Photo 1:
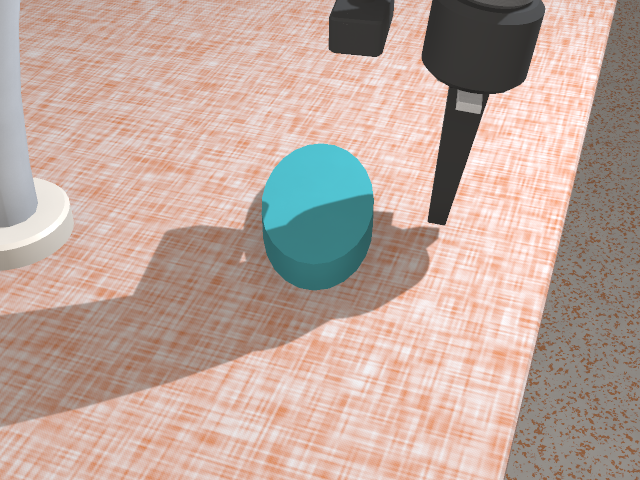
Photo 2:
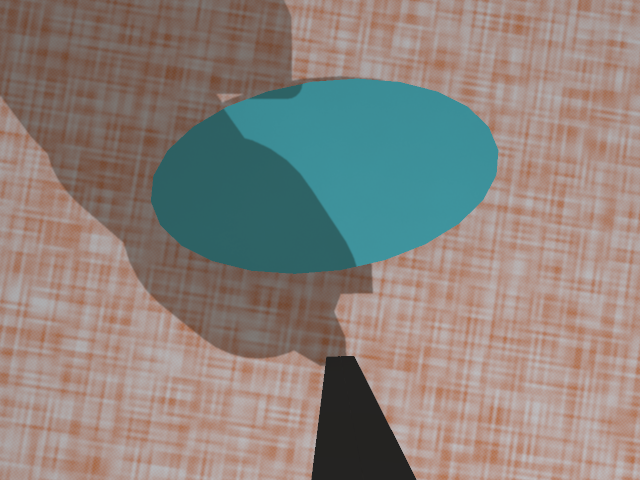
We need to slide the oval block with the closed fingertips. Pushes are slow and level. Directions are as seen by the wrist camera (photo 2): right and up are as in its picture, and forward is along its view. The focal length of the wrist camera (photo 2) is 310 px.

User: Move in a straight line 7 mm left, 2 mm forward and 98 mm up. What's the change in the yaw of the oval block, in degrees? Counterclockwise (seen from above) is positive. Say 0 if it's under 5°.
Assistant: 0

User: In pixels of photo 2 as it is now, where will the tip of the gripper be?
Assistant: (324, 155)

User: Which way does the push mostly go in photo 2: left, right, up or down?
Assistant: up
